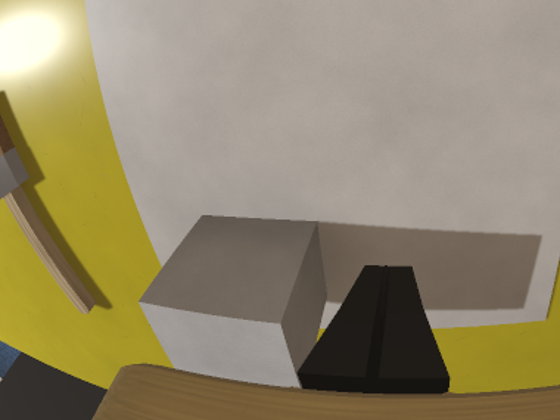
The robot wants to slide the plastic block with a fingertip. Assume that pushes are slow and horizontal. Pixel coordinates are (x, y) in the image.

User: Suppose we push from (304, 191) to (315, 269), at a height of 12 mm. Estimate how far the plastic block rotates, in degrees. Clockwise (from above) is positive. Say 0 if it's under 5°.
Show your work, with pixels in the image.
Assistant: In the image, it goes mostly down.
The center of mass is at (244, 300). Projected to the push's height, it's at (258, 270).
The push's line passes right of the center of mass.
Pushing down, right of the center of mass, turns it clockwise.
Answer: 17
